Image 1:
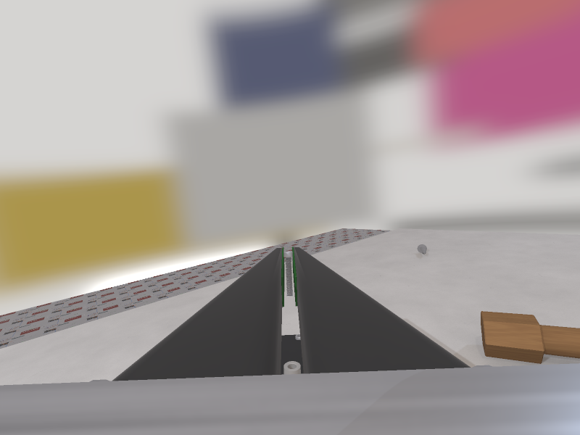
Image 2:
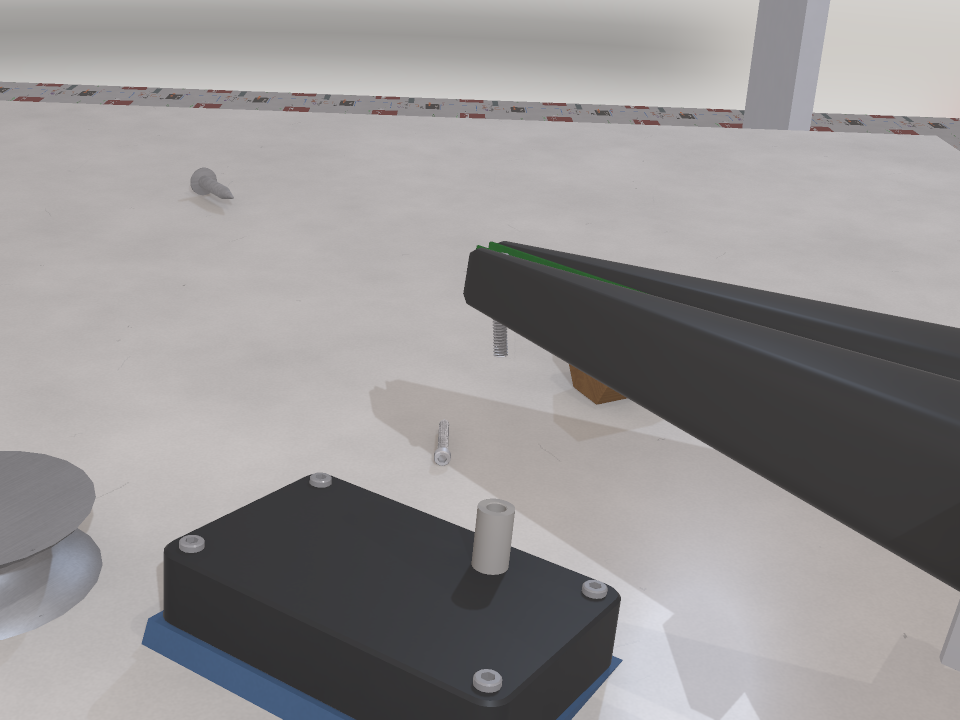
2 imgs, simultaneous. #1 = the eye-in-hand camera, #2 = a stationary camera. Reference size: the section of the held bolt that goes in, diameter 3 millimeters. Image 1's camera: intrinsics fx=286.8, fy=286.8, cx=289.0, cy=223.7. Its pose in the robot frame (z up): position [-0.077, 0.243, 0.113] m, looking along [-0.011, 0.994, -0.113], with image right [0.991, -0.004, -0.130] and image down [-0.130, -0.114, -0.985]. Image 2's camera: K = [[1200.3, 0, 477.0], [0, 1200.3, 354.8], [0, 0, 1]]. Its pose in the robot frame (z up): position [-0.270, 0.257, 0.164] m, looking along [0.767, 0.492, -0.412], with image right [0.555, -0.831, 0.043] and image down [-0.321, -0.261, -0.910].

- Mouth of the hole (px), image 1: [292, 366]
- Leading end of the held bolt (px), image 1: [289, 295]
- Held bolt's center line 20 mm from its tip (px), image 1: [288, 252]
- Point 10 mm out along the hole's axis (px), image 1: [291, 345]
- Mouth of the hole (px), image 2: [496, 507]
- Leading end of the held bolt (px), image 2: [500, 355]
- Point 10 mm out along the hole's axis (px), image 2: [501, 463]
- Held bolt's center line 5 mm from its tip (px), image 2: [500, 331]
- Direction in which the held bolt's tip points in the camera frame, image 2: [0.03, 0.96, 0.27]
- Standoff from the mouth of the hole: 32.9 mm
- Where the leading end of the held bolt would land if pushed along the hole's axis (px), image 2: [484, 502]
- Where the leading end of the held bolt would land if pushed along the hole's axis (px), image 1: [292, 362]

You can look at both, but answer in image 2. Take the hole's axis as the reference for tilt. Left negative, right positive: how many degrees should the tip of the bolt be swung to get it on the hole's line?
-7°

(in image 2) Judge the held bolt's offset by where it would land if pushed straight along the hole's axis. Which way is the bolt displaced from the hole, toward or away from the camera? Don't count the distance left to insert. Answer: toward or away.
away

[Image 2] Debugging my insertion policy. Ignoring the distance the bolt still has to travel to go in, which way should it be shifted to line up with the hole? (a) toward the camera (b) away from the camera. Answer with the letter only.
a
